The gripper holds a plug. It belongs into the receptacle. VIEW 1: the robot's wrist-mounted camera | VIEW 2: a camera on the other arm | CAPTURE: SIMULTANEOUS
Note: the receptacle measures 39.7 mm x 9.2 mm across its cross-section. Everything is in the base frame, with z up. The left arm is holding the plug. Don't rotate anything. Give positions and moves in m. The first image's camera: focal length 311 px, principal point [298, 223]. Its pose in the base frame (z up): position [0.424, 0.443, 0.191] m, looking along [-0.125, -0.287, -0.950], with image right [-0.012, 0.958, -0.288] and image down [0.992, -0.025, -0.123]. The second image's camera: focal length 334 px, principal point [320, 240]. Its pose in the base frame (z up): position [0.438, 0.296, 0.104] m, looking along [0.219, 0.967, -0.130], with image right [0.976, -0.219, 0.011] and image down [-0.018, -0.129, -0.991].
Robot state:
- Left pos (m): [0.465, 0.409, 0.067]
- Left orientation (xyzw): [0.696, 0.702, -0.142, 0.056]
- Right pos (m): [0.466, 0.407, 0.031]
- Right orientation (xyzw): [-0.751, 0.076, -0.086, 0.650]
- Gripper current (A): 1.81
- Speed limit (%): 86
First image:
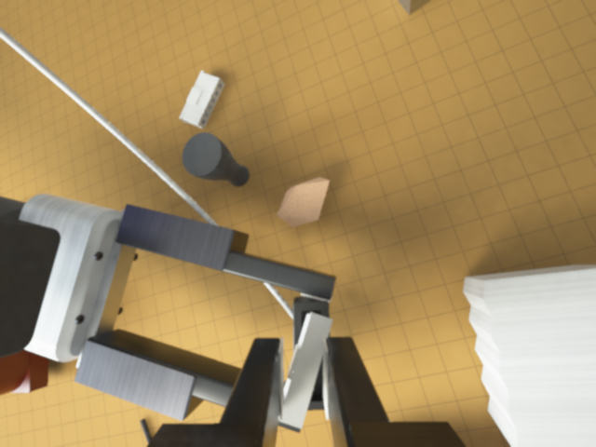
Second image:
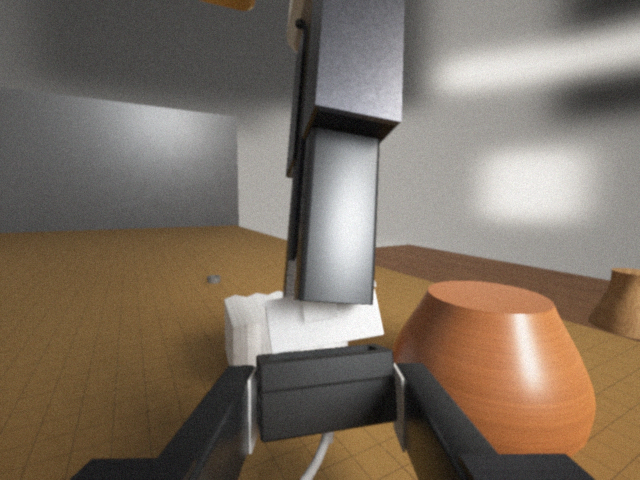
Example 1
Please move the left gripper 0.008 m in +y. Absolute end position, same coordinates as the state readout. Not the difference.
[0.465, 0.417, 0.067]
